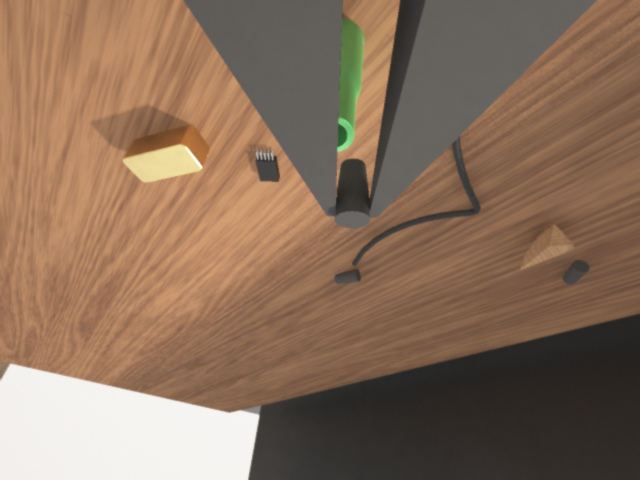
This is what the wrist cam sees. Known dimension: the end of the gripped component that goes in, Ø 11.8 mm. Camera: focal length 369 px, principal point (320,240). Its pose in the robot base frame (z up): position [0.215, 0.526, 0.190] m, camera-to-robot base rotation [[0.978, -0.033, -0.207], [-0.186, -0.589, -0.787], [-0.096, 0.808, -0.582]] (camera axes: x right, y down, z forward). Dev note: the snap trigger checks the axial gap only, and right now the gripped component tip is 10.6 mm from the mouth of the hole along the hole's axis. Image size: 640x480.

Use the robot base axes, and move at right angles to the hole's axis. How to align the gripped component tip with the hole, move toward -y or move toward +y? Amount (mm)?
6.9 mm +y

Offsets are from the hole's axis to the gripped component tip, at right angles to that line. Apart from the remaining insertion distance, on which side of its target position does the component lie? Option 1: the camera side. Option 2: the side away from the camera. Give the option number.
2

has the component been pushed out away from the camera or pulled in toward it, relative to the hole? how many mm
pushed out away from the camera, 5.1 mm

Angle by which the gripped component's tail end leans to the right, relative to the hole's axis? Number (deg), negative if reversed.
3

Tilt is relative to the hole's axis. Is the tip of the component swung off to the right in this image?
No.

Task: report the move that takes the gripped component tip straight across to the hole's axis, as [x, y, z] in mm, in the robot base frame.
[-8.0, 6.9, 0.0]

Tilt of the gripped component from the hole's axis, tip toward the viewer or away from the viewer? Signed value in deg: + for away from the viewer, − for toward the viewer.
-10

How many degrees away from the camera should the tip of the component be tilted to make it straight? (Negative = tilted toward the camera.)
10°

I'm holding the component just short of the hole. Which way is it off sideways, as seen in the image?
Right.

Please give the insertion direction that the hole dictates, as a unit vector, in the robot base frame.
[0.00, 0.00, -1.00]
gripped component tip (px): (353,166)
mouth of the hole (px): (331,135)
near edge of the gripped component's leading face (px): (354,158)
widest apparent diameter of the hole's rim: 32 px
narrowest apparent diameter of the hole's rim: 26 px
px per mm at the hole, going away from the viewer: 2.1
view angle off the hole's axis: 39 degrees
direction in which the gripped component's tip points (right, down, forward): [0.05, -0.90, 0.43]
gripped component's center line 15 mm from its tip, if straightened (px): (351,195)
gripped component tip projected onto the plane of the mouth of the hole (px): (354,147)
